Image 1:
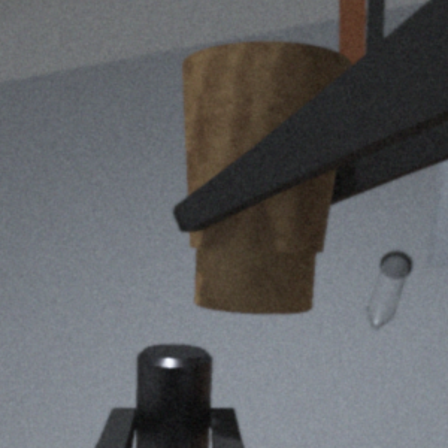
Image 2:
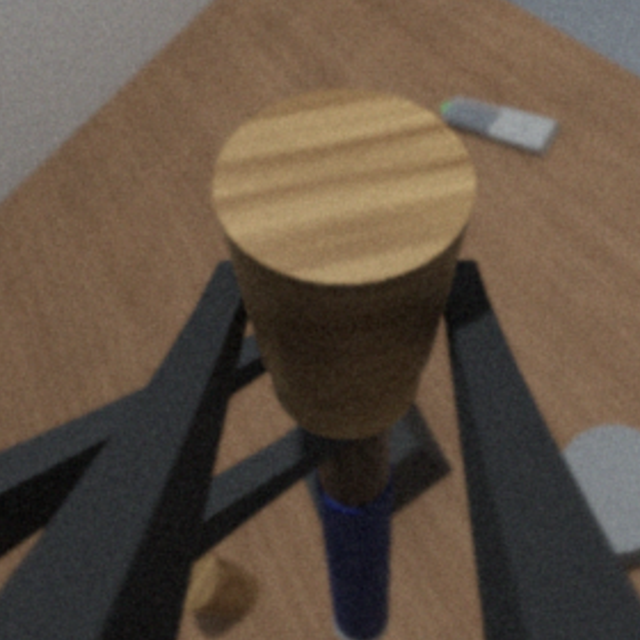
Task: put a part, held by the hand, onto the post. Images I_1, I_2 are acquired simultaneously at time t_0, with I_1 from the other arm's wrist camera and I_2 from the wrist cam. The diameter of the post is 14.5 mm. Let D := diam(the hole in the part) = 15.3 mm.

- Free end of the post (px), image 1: (175, 351)
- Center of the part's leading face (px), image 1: (252, 305)
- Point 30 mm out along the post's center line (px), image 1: (179, 188)
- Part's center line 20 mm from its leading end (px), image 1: (259, 186)
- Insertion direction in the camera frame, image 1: [-0.03, 0.98, 0.20]
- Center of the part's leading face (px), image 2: (346, 369)
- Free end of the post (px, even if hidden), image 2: (346, 314)
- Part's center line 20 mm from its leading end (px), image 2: (345, 282)
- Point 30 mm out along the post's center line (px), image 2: (340, 187)
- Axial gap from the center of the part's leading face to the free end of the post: 1.0 cm
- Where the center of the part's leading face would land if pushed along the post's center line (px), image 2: (348, 405)
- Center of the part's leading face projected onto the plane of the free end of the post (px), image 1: (249, 363)
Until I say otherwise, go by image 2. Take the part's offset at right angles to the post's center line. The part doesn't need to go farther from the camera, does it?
Yes, it does.
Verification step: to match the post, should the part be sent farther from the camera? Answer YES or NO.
YES
